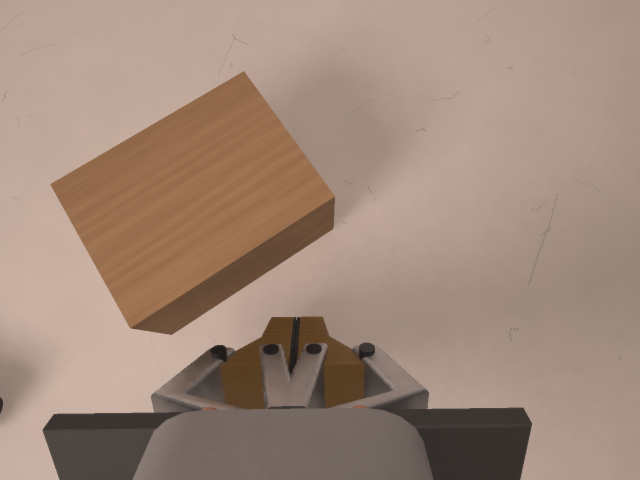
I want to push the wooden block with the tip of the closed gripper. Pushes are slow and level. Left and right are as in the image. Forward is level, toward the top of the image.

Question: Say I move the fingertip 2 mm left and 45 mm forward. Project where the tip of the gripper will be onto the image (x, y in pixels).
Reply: (294, 213)

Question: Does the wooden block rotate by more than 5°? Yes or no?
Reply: Yes

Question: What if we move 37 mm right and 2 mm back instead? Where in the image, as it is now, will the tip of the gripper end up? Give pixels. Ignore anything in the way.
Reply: (408, 345)

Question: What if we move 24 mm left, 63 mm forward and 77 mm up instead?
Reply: (164, 19)
